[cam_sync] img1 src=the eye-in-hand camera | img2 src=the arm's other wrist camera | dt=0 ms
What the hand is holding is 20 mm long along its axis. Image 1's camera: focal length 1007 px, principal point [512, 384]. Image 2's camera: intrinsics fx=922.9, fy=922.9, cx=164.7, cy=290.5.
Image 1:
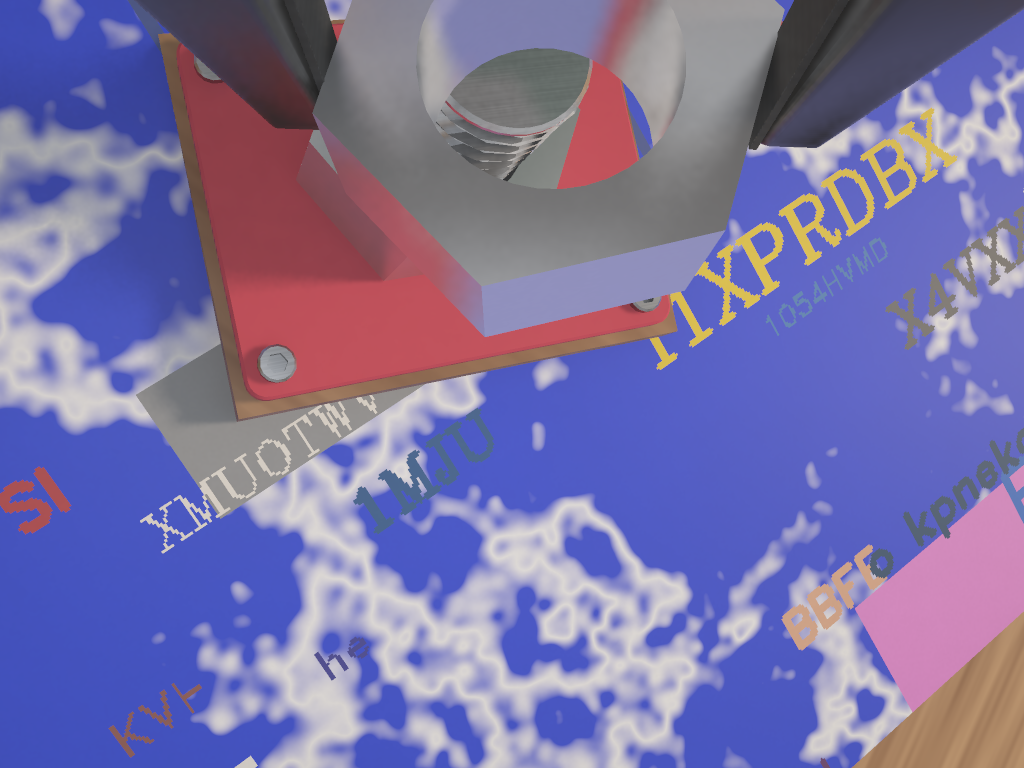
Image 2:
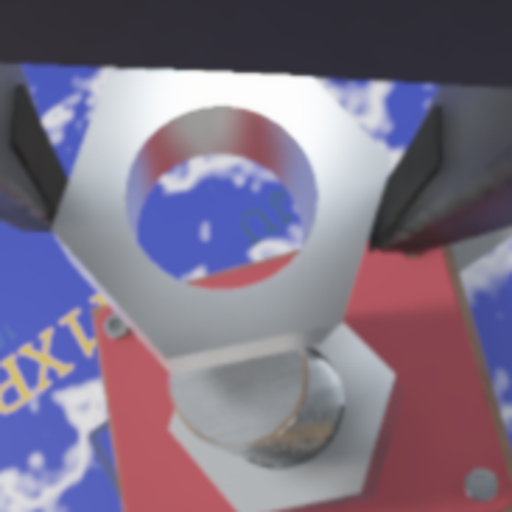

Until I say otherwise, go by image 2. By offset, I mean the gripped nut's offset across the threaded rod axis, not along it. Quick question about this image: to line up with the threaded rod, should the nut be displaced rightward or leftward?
It should be displaced leftward.
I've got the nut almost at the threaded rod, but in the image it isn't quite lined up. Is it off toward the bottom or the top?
top
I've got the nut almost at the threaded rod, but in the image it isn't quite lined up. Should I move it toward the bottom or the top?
bottom
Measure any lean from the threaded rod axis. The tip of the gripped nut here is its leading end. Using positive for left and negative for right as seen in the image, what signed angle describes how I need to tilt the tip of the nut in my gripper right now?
-17°
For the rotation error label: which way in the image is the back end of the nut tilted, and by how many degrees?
Right, 17°
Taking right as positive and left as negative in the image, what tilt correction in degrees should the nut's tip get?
17°
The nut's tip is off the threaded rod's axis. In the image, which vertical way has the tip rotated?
Up
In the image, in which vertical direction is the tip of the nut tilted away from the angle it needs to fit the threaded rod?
Up
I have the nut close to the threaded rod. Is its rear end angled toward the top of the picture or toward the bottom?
Bottom
